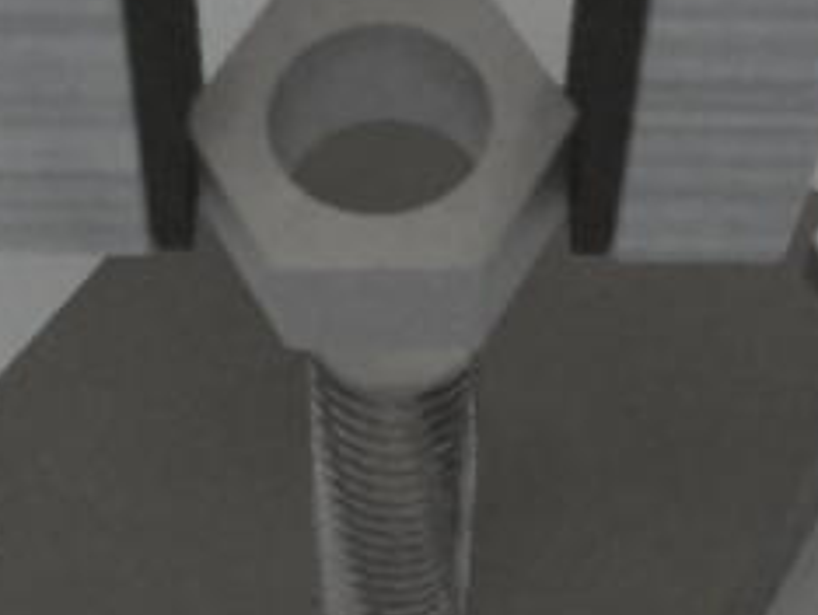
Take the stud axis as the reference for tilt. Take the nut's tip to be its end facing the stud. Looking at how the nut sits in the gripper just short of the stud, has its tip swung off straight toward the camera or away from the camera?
Its tip has swung 13° away from the camera.

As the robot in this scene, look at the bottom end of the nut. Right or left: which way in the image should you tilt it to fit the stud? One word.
left

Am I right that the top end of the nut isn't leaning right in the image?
Yes

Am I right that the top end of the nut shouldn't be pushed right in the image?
No

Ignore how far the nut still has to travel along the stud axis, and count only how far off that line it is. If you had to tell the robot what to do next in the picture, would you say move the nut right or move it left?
I'd say move it right.

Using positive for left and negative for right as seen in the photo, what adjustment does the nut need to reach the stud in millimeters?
-0.7 mm

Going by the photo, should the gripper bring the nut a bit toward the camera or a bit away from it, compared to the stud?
A bit away from the camera, 1.8 mm.
